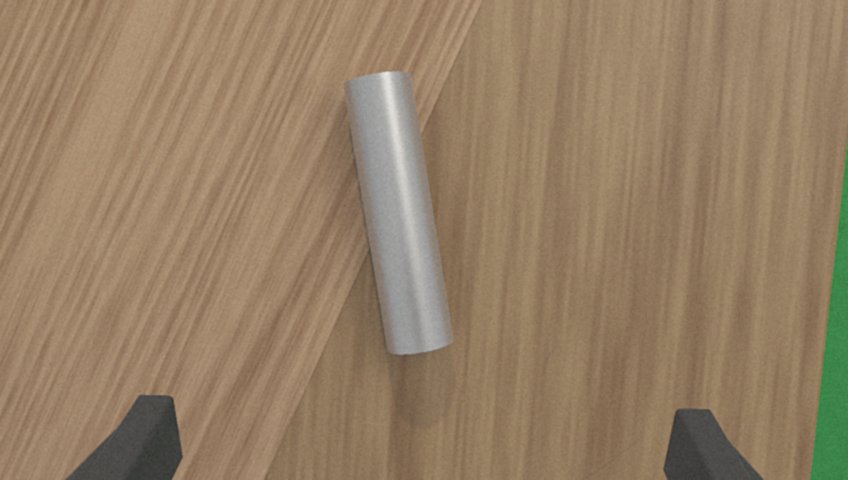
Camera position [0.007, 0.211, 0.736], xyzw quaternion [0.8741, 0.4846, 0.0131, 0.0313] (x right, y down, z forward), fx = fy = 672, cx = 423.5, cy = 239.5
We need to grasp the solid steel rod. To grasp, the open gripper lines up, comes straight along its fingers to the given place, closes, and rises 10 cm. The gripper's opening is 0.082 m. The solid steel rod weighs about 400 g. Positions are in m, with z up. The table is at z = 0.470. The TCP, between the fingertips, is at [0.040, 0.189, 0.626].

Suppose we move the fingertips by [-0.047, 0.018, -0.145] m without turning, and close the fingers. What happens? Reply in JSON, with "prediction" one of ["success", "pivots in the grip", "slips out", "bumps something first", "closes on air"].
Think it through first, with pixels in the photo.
Open fingertips: [292, 166] and [509, 171]
Their height above the table: 0.011 m
Way in: clear.
The fingers overlap it by 0.017 m from their tips.
Width at the pads: 0.026 m
Once gripped, the pads press on it about 10° from head-on.
Weight: about 400 g
Center of mass: [399, 214]
The pads can hold that.
Answer: {"prediction": "success"}
